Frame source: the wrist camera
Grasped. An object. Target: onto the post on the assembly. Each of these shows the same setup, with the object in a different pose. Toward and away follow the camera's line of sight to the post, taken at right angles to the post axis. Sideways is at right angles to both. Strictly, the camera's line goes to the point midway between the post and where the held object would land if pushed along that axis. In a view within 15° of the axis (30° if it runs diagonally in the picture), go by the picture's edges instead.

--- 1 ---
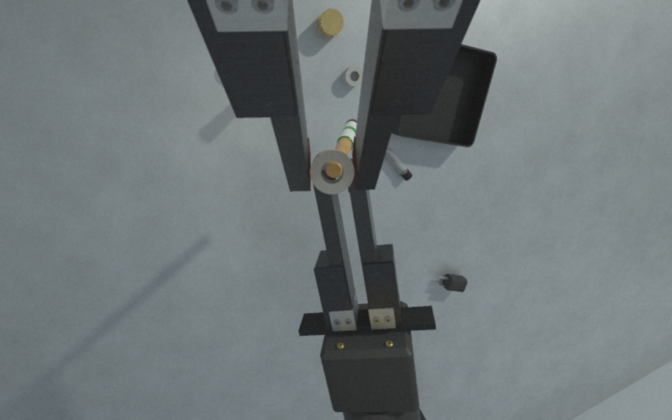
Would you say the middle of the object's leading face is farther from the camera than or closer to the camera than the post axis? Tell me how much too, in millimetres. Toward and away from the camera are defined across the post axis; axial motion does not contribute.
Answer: closer, 3 mm
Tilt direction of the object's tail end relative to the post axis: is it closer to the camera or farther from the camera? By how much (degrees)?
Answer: closer, 13°
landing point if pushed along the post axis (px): (333, 164)

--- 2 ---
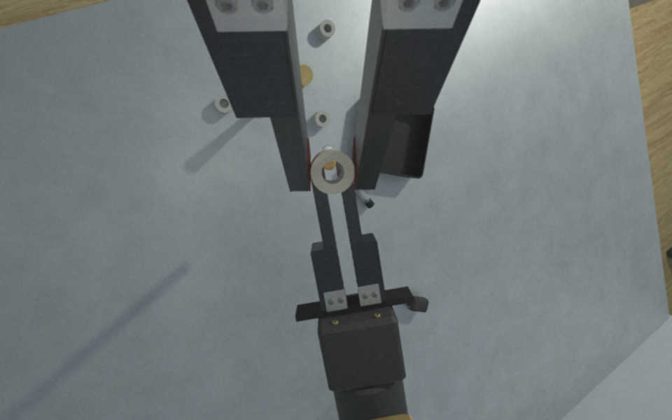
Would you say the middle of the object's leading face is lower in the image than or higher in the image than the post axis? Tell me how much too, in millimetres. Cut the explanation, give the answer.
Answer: higher, 3 mm
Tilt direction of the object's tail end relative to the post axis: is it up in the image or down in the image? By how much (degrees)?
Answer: 0°
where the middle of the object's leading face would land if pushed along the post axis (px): (329, 159)

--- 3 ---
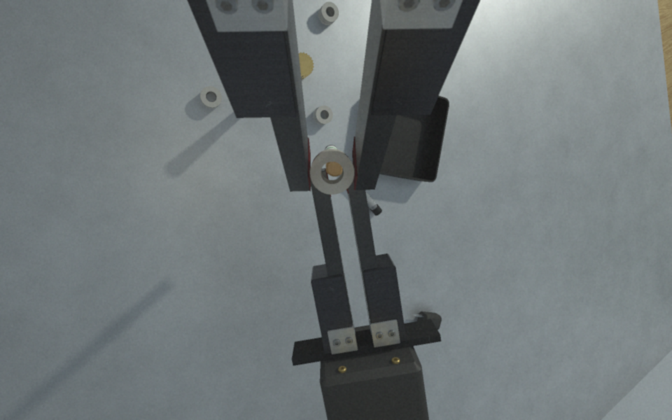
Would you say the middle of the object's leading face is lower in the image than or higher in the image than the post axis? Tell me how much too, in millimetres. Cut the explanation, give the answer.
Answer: 0 mm
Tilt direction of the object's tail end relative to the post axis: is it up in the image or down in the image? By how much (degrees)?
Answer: down, 2°
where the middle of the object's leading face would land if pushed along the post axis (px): (331, 168)

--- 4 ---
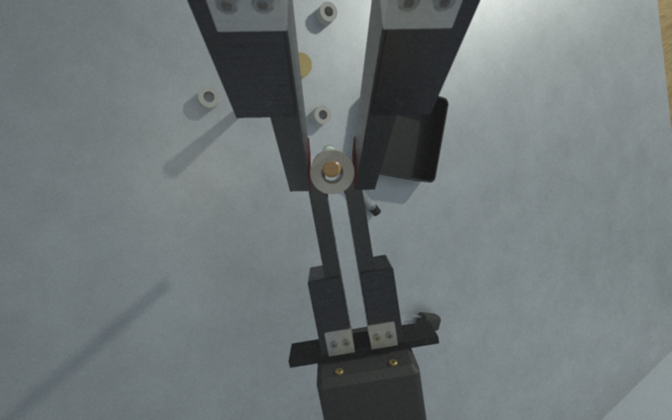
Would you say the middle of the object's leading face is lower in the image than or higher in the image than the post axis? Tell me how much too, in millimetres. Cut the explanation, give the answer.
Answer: 0 mm
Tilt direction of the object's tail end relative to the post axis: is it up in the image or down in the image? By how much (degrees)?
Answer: 0°
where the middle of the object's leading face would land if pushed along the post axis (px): (331, 168)

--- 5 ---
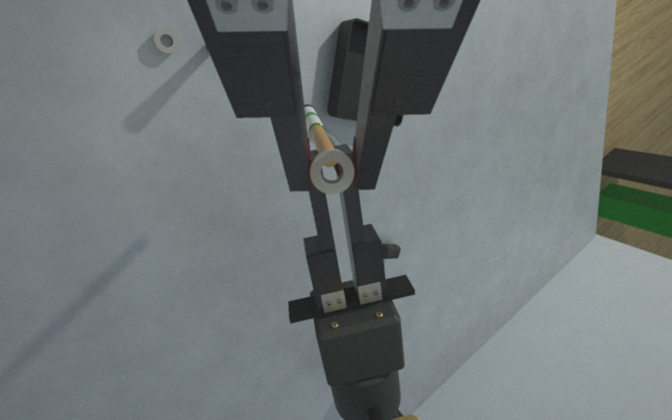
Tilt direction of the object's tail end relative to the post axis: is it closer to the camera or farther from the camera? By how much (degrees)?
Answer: closer, 16°
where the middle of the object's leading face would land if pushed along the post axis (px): (327, 159)

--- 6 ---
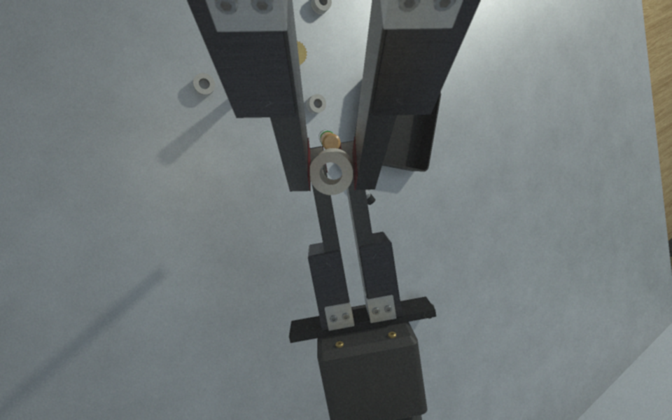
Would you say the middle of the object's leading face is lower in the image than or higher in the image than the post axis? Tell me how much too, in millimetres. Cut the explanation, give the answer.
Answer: lower, 14 mm
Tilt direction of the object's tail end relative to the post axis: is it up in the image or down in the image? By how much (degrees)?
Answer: down, 5°
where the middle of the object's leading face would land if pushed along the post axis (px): (332, 166)
